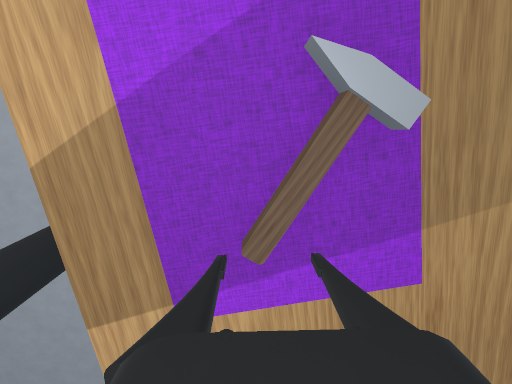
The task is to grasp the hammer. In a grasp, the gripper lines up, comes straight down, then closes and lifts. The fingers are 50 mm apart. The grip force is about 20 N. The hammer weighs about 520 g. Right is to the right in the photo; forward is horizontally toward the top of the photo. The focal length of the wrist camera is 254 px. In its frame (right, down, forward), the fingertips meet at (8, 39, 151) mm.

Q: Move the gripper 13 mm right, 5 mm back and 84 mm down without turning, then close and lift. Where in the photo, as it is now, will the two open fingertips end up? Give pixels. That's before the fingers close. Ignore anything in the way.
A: (249, 217) and (303, 216)

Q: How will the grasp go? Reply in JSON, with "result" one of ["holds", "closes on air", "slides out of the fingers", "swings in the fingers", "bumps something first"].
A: {"result": "swings in the fingers"}
